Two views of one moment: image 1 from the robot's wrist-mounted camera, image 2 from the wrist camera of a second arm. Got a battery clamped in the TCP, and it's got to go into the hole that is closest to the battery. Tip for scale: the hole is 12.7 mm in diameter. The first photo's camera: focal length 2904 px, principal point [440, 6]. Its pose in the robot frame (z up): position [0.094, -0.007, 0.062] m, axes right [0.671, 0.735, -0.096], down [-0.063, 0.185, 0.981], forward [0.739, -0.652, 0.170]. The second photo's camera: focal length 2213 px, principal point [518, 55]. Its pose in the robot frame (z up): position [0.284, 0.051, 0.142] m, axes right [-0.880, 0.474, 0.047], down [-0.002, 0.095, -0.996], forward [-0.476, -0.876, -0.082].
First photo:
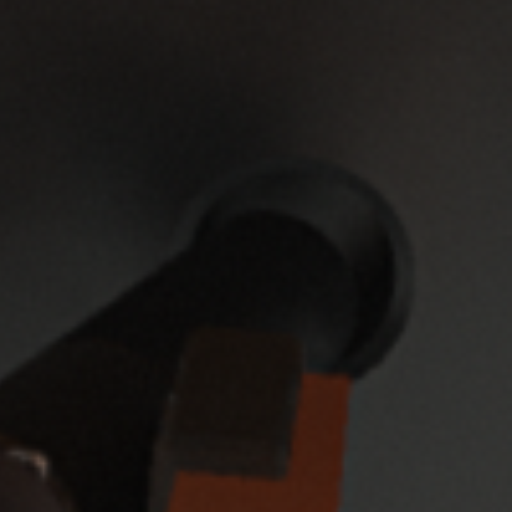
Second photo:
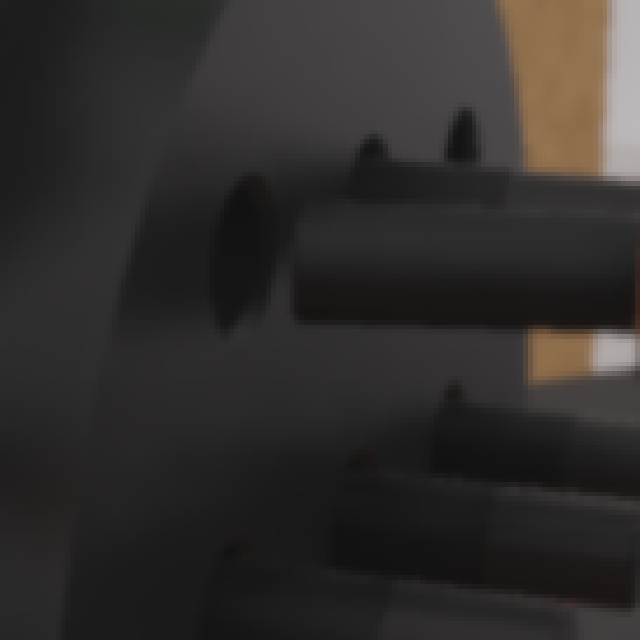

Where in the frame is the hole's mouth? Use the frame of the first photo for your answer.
[290, 278]
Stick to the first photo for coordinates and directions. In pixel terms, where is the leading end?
[272, 297]
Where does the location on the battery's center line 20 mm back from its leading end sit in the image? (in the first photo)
[156, 393]
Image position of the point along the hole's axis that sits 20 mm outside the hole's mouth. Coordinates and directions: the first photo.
[279, 378]
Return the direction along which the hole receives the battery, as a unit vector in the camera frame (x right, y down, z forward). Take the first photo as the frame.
[-0.02, -0.17, 0.98]
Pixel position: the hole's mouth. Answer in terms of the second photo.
[245, 258]
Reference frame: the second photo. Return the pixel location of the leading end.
[297, 261]
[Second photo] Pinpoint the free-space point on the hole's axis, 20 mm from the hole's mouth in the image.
[469, 280]
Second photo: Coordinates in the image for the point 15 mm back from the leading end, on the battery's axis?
[472, 268]
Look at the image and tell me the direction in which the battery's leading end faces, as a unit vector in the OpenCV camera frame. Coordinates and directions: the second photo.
[-1.00, -0.04, 0.00]
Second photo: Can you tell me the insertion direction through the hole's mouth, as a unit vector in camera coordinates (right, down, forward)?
[-0.96, -0.07, 0.26]
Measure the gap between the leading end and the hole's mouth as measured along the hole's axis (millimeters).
4.4
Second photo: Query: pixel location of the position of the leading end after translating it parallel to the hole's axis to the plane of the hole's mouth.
[249, 257]
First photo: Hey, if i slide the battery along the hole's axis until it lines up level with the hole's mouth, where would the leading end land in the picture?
[275, 277]
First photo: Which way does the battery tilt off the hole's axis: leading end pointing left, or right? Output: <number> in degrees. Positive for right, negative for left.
15
